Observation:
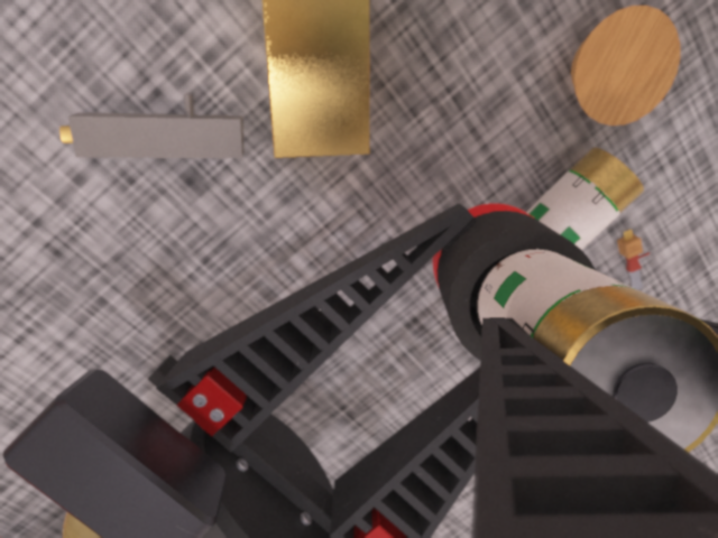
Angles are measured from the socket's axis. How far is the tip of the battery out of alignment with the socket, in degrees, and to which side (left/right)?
2.4 degrees, left
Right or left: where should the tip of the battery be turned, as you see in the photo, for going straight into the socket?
right
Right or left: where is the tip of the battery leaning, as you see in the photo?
left
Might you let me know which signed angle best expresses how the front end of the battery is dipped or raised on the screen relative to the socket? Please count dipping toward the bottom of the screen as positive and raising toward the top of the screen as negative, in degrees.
+4.6°
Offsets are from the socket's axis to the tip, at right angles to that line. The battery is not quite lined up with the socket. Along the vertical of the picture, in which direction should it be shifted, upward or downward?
Downward
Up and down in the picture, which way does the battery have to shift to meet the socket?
Down
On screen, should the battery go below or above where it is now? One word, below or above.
below
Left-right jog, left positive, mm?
1 mm
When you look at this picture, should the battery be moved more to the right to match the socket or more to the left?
left
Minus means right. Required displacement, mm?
1 mm
